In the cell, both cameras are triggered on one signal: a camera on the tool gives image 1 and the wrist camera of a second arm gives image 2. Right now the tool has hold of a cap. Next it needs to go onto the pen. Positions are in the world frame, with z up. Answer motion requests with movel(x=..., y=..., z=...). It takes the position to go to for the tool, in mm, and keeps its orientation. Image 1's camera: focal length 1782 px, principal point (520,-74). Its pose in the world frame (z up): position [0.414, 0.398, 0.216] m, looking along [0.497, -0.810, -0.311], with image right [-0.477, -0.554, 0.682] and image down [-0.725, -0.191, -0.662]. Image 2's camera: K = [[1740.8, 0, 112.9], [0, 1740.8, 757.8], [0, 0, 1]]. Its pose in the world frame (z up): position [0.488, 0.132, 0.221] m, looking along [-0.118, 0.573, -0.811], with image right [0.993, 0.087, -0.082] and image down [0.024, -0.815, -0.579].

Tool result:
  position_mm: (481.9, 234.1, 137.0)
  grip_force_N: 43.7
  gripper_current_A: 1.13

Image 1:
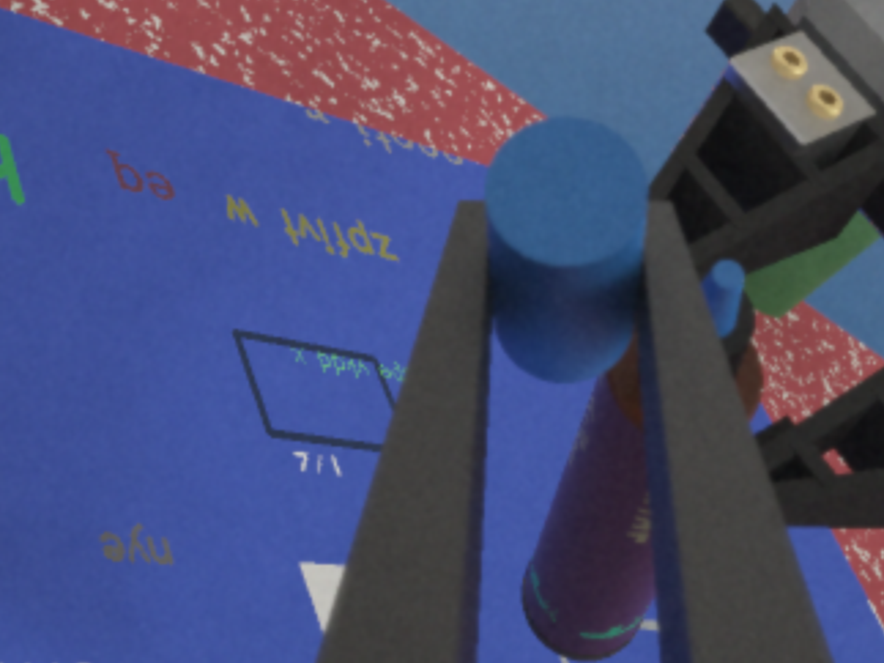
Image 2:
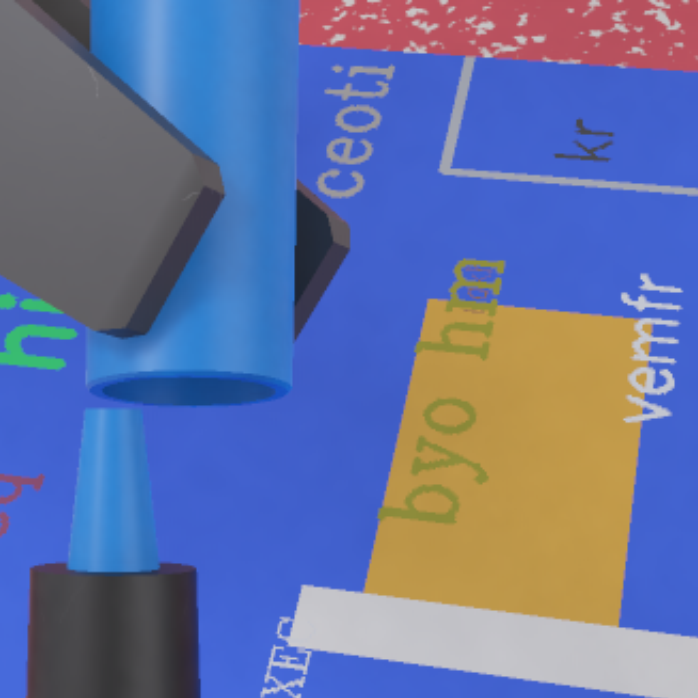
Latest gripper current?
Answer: 1.13 A
